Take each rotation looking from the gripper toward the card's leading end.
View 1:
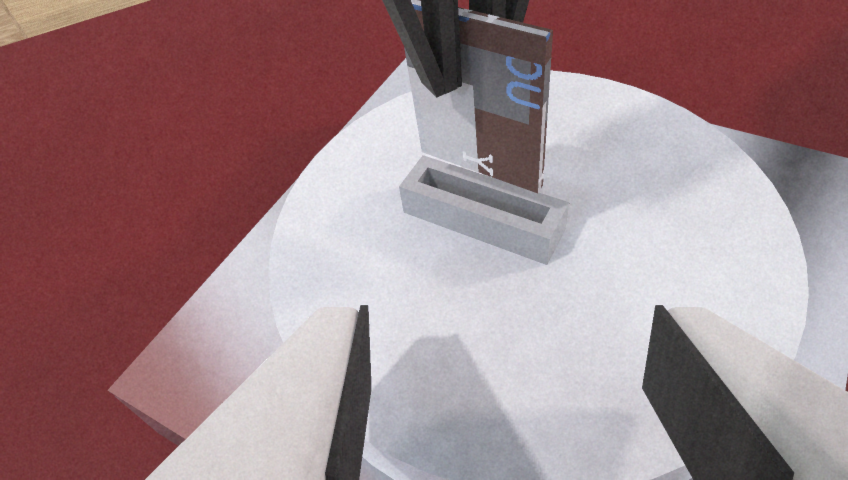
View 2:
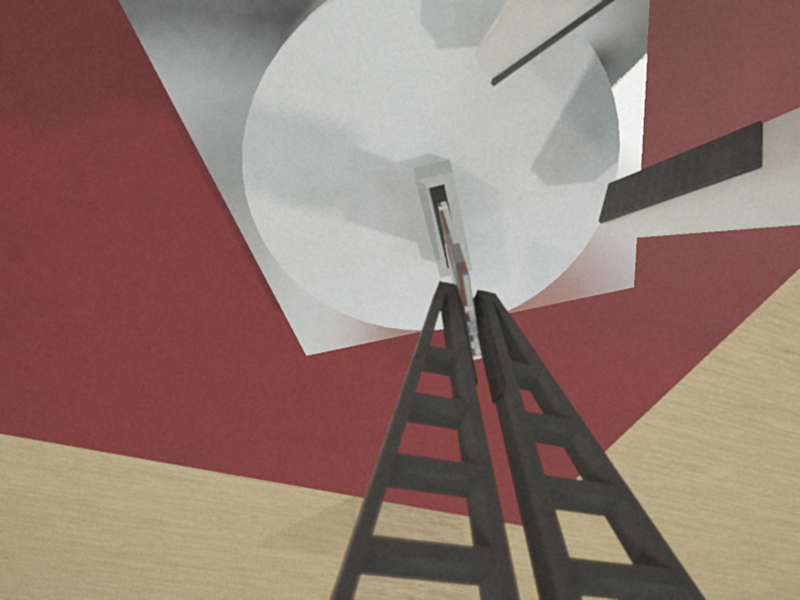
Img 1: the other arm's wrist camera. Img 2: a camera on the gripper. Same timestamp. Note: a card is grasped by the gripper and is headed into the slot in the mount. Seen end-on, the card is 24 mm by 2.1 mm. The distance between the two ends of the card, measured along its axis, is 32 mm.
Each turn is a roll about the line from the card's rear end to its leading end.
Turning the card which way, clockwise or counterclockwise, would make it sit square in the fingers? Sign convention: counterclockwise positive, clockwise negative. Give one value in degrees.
-28.3

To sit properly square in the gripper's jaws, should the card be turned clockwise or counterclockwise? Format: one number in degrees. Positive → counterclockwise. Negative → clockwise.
-28.3
